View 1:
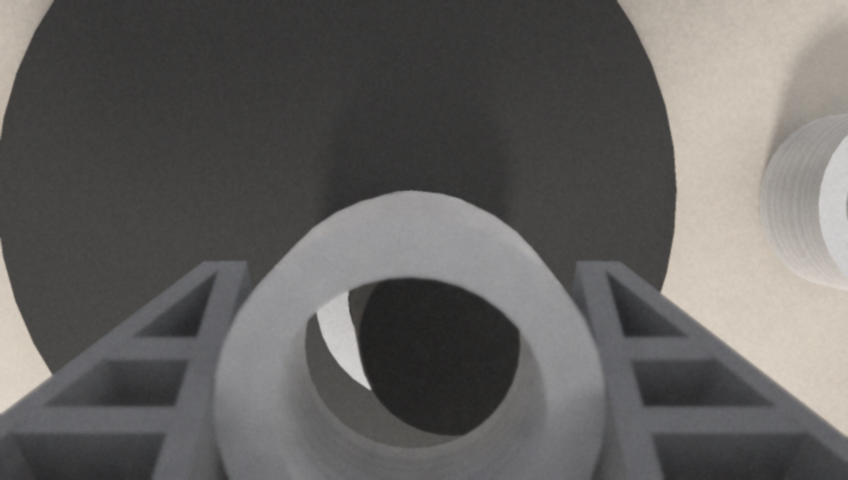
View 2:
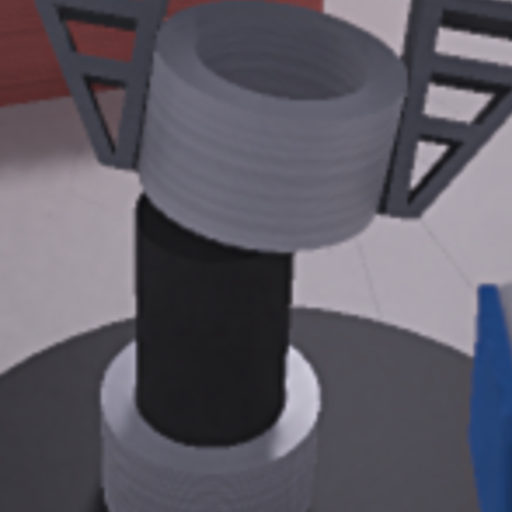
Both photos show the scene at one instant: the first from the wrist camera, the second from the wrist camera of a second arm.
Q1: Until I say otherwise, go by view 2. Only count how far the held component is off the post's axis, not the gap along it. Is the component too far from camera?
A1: No

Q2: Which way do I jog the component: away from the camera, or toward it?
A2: away
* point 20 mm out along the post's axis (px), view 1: (493, 385)
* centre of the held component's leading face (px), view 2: (258, 183)

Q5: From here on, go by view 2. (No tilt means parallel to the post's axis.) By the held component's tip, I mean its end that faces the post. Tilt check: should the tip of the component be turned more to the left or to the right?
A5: right

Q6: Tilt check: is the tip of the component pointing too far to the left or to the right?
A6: left
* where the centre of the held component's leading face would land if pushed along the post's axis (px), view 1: (407, 336)

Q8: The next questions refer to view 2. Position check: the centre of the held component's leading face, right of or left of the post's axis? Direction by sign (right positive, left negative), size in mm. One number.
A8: 5.2
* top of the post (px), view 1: (456, 339)
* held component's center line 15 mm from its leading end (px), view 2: (278, 79)

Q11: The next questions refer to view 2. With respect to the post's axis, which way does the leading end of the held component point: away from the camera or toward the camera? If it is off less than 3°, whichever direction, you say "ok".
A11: toward

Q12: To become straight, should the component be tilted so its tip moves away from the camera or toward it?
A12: It should be tilted so its tip moves away from the camera.
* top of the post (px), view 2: (216, 211)
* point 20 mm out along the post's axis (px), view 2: (220, 80)
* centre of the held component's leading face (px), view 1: (412, 346)
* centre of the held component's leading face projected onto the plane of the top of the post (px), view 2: (256, 217)
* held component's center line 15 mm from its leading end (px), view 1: (410, 397)
